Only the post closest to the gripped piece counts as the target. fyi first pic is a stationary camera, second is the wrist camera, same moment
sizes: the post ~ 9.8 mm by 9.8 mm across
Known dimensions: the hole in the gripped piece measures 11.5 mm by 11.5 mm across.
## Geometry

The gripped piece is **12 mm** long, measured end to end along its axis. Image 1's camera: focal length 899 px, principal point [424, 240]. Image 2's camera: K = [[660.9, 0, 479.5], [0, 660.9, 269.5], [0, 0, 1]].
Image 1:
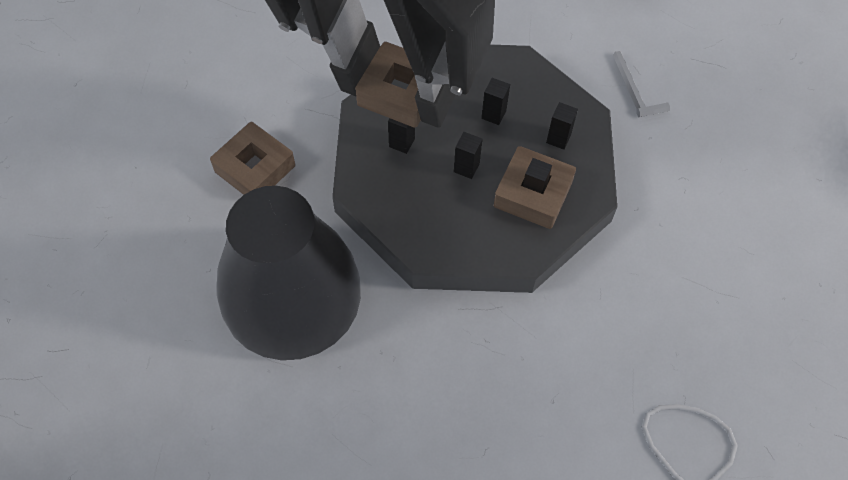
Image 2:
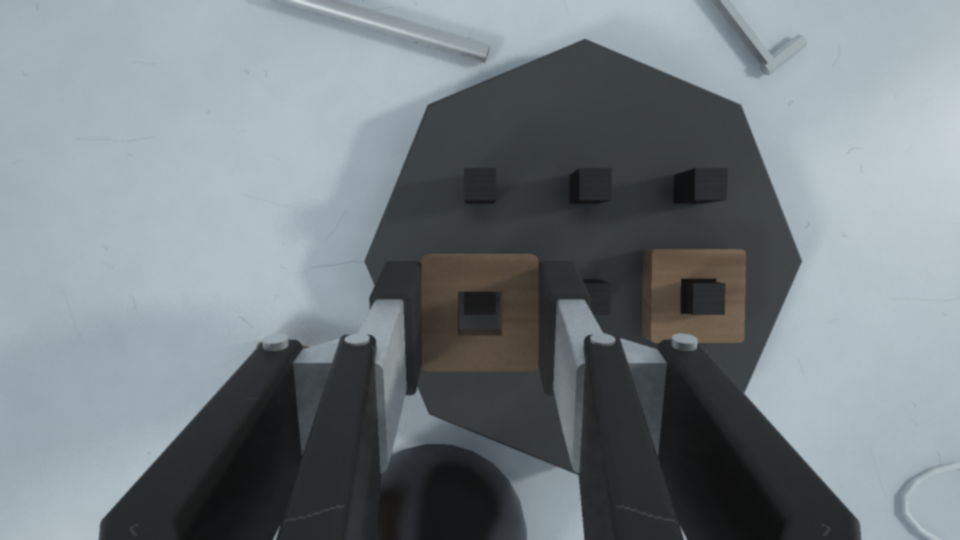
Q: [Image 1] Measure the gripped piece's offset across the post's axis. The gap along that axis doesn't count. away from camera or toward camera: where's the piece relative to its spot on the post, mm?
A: toward camera, 0.6 mm
